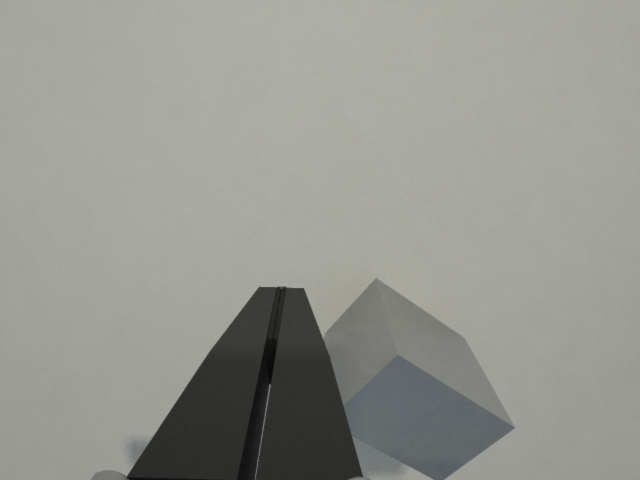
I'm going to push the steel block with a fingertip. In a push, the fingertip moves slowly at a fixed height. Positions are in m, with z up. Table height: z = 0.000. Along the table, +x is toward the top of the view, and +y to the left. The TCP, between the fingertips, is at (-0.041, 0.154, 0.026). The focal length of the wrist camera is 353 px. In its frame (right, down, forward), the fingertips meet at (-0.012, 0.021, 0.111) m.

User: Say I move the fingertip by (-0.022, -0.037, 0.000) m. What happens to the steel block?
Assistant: It slides, and turns clockwise by about 5° (seen from above).

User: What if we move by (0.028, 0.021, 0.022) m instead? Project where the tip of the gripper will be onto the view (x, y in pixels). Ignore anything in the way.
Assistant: (175, 258)

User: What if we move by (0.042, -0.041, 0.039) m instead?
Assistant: (500, 228)

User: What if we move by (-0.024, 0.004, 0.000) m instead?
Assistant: (273, 366)

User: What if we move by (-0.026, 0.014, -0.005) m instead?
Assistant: (248, 361)
